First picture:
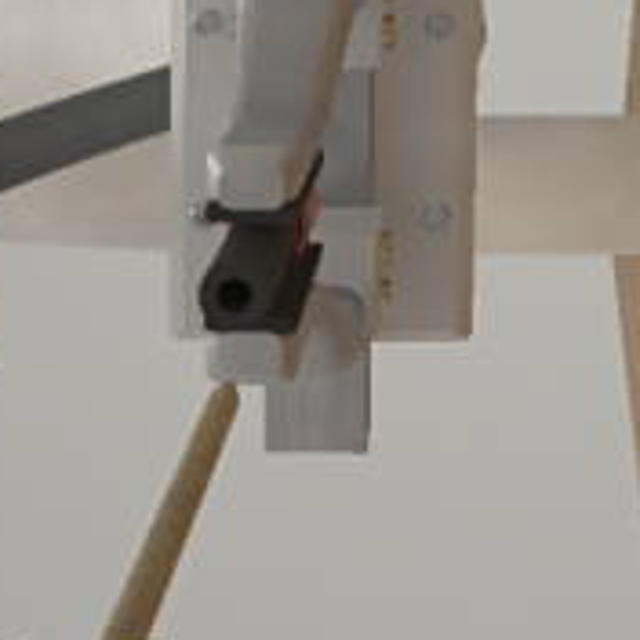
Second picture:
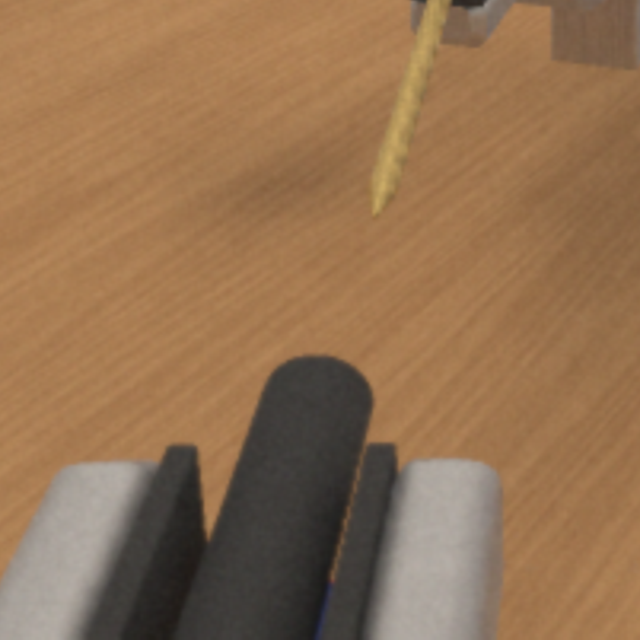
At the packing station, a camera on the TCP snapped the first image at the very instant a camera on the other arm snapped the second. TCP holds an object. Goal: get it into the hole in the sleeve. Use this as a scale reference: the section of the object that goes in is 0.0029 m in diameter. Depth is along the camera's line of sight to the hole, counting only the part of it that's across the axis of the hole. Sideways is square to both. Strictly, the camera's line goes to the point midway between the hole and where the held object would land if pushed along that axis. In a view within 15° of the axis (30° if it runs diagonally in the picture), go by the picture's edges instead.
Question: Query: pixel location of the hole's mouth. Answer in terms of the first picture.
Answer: [234, 296]
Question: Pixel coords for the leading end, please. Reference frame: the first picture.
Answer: [232, 382]
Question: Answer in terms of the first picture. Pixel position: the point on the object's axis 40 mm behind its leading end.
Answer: [140, 601]
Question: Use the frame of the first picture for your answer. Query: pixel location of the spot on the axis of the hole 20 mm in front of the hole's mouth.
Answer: [202, 360]
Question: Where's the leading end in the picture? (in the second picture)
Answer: [374, 217]
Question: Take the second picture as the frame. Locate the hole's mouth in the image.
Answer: [318, 400]
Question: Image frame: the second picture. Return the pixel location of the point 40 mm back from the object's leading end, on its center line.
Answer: [432, 22]
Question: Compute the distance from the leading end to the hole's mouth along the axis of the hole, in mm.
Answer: 28.8 mm
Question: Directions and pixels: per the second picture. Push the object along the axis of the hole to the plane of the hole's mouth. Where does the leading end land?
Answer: [305, 447]
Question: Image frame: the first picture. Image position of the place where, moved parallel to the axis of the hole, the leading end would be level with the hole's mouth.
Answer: [272, 286]
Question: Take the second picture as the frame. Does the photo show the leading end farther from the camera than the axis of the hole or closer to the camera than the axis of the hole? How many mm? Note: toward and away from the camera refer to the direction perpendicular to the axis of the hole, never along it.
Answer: Farther, 4.5 mm
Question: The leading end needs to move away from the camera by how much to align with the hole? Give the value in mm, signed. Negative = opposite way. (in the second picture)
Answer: -4.5
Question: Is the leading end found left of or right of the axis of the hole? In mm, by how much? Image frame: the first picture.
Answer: Right, 3.5 mm
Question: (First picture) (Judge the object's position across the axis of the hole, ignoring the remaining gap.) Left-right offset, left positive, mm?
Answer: -3.5 mm
